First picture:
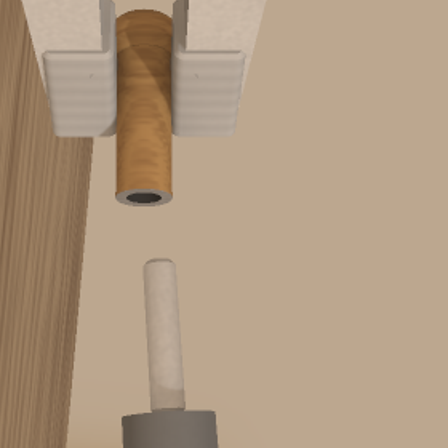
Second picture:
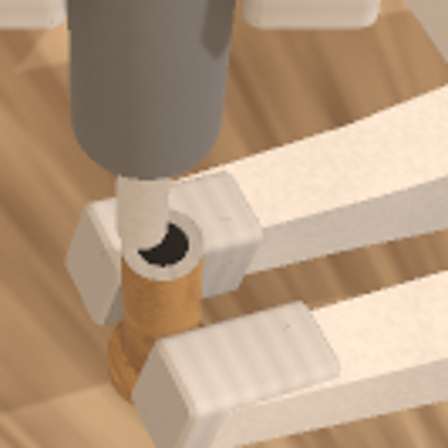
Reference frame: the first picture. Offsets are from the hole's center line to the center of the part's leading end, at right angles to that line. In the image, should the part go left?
Yes
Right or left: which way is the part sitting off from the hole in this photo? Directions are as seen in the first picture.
right
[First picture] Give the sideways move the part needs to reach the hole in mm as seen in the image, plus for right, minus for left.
-1.8 mm
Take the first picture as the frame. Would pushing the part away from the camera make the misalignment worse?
Yes
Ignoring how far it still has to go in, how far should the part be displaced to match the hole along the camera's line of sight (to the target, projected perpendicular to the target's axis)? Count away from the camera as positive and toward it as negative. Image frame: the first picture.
-2.8 mm
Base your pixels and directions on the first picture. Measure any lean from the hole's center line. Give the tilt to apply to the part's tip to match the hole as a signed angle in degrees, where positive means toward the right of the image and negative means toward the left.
+3°
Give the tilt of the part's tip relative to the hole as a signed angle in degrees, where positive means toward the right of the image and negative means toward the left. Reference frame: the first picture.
-3°
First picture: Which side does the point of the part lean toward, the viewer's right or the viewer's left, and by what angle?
The viewer's left, 3°
